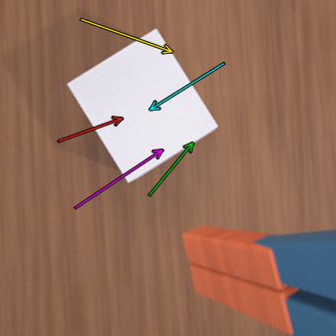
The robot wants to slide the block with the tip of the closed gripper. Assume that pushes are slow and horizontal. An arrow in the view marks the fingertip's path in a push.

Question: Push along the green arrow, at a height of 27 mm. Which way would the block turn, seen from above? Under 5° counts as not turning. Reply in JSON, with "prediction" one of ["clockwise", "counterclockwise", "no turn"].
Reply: {"prediction": "counterclockwise"}

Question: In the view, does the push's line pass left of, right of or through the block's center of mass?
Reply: Right of it

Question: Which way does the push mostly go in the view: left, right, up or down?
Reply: up

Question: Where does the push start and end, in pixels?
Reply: From [149, 195] to [192, 143]
